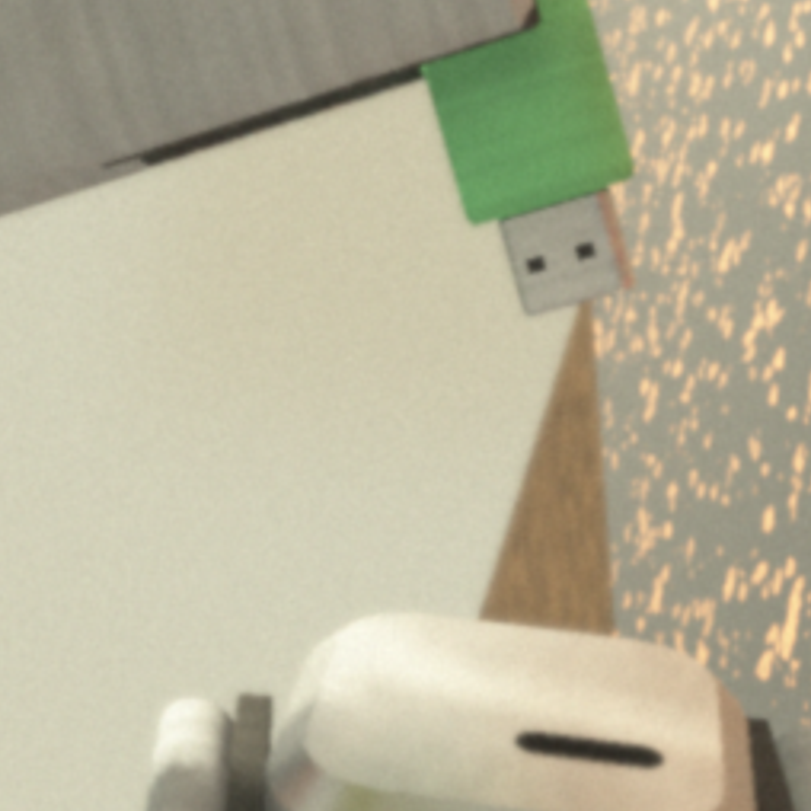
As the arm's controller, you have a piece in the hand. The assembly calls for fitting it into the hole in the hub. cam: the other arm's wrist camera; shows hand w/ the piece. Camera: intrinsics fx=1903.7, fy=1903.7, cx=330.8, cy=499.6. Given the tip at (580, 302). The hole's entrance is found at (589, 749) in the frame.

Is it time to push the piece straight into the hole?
Not yet. Swing the piece's rear end 22.6° to the right and 11.6° nearer to the camera, pivoting on its tip. Turn it 17.7° anticlockwise, as seen from its rear end. Move the piece 4 mm to the right and 29 mm nearer to the camera. Then guide it straight in.
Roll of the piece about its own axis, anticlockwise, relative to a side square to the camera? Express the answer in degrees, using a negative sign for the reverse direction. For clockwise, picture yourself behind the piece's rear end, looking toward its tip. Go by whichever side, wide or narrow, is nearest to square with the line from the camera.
-21.7
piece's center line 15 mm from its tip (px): (519, 87)
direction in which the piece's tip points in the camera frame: [0.29, 0.95, 0.13]
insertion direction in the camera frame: [-0.06, 0.92, 0.38]
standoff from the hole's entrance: 18 mm
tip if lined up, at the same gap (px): (627, 458)
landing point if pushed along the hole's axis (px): (552, 543)
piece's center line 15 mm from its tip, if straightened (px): (606, 80)
